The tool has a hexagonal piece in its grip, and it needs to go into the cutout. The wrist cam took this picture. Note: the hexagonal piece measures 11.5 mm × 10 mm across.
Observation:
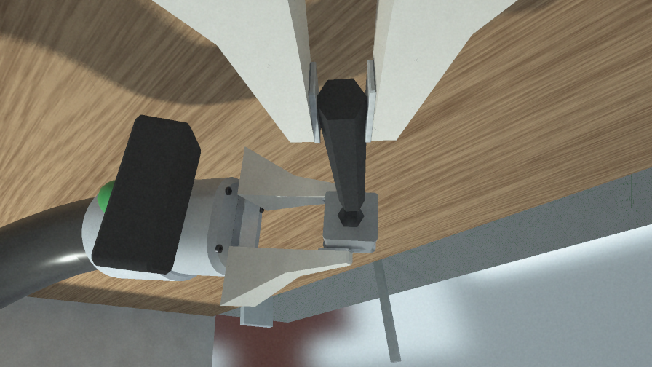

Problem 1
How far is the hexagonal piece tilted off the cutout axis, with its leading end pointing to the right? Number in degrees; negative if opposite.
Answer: 3
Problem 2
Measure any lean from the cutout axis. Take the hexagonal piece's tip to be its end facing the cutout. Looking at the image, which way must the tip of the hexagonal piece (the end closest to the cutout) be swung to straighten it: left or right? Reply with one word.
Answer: left
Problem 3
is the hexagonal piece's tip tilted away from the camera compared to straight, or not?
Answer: yes
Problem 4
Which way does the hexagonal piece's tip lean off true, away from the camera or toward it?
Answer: Away
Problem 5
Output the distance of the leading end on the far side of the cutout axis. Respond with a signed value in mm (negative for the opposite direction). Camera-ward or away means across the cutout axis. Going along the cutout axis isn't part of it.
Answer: 2.9
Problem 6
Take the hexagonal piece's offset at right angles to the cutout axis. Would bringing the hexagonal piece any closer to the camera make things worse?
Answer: No
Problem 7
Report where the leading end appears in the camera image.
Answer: [351, 200]
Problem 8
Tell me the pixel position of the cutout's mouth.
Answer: [350, 215]
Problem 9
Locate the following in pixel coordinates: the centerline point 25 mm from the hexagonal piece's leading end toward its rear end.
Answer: [349, 182]
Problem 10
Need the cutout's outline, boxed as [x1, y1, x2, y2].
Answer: [338, 204, 363, 227]
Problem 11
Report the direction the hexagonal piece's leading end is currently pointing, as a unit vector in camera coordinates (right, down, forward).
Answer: [0.11, 0.30, 0.95]
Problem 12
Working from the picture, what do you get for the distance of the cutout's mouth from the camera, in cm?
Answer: 16.4 cm
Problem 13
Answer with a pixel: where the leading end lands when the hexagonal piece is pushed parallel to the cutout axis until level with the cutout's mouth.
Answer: [351, 209]
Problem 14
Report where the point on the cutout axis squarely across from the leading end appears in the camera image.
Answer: [351, 206]
